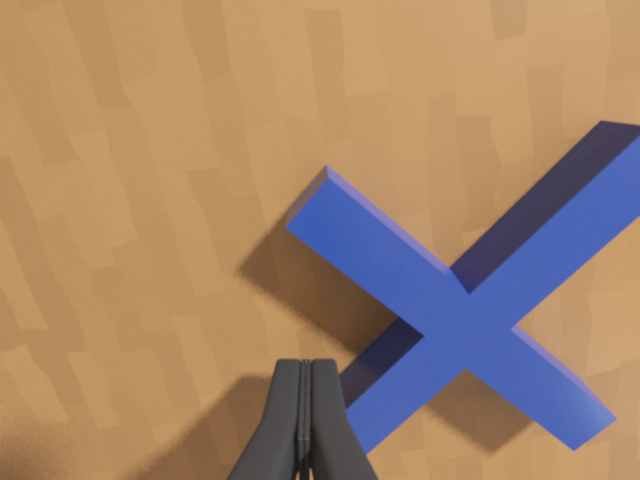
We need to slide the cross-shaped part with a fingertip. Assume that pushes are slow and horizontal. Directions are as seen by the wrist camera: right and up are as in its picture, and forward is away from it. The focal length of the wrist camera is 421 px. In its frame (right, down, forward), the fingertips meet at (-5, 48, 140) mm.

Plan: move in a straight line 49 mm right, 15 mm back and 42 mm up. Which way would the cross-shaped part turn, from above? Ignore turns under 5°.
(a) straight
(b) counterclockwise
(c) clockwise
c

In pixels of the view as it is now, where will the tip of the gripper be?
(469, 257)

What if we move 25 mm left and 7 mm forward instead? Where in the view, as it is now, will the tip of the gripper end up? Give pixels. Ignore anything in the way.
(235, 377)

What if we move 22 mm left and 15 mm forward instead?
(246, 369)
